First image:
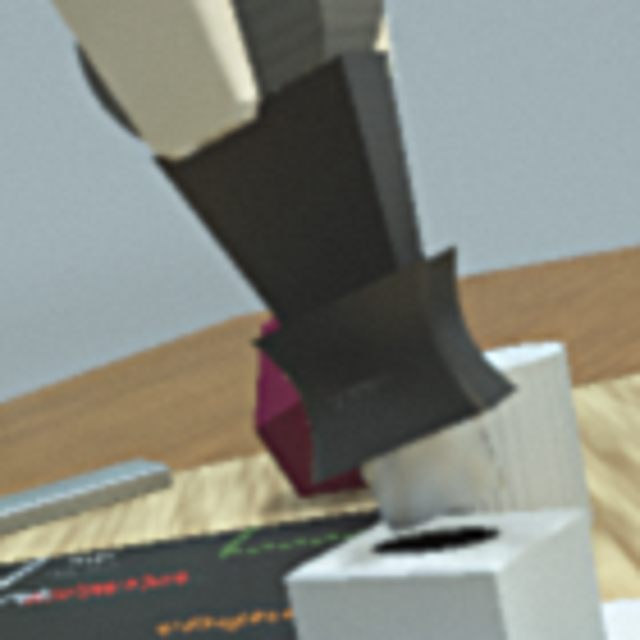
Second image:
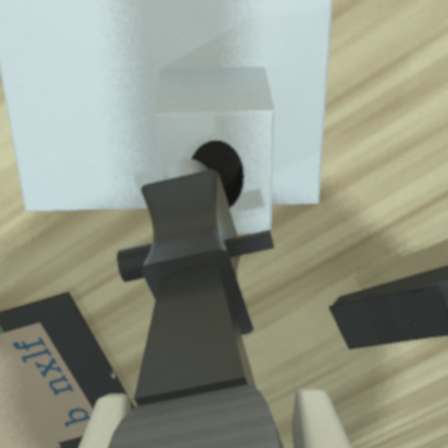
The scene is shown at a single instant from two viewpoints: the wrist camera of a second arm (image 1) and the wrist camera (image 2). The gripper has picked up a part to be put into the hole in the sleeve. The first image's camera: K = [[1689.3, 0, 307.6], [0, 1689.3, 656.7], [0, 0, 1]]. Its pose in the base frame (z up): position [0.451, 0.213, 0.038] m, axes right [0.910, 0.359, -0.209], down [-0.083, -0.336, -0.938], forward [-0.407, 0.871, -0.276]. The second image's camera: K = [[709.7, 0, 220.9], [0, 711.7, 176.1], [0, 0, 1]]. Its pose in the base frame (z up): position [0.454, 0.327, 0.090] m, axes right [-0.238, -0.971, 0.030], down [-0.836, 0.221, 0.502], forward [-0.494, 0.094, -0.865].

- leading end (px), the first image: (448, 508)
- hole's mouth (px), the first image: (435, 540)
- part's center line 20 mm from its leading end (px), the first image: (346, 278)
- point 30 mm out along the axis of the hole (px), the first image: (359, 157)
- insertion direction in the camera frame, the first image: [0.21, 0.94, 0.28]
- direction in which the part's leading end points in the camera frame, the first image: [0.42, 0.89, 0.18]
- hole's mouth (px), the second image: (215, 177)
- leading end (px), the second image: (191, 187)
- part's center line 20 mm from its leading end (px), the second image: (201, 310)
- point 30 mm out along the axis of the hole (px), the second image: (223, 331)
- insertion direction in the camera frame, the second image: [-0.03, -0.50, 0.86]
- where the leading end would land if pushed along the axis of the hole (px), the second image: (191, 180)
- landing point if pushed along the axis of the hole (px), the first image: (452, 528)

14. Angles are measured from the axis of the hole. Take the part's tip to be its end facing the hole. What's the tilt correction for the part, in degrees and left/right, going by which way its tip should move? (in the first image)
13° left

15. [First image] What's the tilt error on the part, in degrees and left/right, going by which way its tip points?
13° right

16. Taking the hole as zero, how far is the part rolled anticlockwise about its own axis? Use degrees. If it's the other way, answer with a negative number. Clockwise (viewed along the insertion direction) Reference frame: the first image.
13

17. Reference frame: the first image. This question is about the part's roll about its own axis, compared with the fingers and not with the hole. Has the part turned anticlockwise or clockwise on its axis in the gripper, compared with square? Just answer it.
anticlockwise

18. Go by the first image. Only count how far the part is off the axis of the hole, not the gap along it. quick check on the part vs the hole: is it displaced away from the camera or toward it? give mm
away from the camera, 3.0 mm

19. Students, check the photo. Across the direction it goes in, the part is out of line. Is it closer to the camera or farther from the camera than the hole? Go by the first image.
Farther

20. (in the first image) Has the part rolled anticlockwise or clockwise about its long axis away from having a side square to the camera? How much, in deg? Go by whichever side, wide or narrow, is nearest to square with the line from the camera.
22° clockwise

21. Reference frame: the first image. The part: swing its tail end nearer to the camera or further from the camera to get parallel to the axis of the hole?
nearer

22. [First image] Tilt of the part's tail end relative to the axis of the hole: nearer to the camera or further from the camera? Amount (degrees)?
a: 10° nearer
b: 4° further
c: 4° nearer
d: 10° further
b

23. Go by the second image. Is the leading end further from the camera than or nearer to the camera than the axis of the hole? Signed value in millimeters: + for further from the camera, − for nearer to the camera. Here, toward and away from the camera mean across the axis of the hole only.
0.4

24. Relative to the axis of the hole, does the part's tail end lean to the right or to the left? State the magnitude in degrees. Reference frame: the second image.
3° right

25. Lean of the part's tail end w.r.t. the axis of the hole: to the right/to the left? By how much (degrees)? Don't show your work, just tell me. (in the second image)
3° right
